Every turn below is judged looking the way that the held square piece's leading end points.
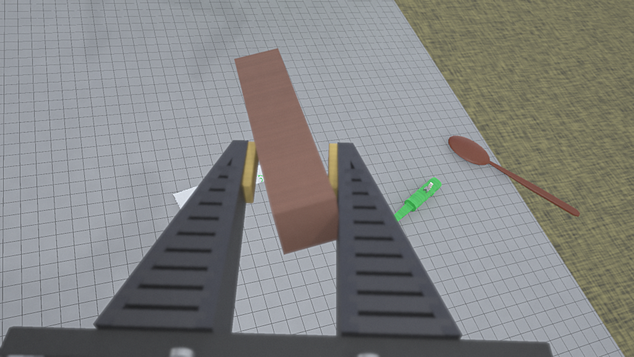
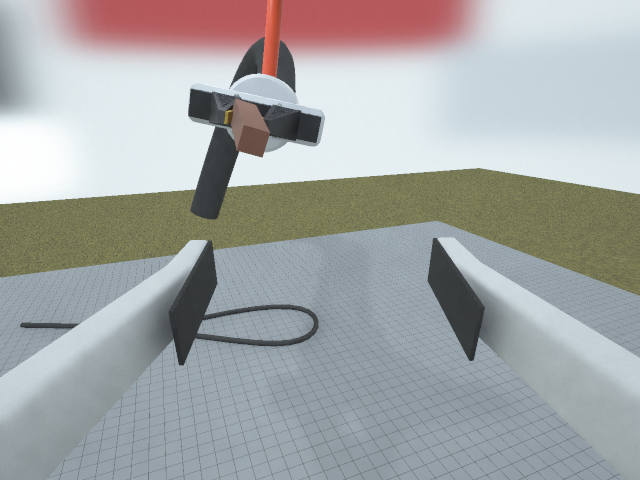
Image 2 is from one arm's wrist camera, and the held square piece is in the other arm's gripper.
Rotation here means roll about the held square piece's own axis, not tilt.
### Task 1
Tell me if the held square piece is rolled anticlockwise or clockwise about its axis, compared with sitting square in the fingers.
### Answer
Anticlockwise

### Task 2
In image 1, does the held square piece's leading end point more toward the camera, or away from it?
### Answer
Away
